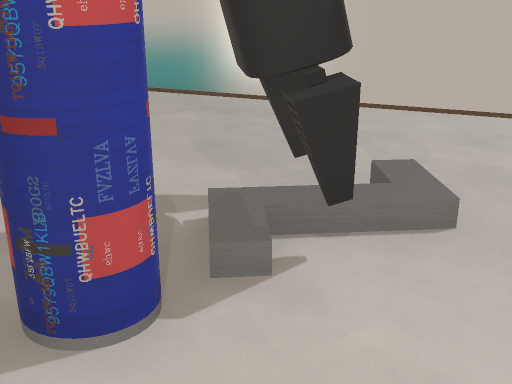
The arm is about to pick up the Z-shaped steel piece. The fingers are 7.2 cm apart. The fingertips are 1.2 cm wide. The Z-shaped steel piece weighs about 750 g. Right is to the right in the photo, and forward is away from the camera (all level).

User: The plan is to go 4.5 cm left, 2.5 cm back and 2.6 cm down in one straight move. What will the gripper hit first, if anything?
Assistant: The Z-shaped steel piece
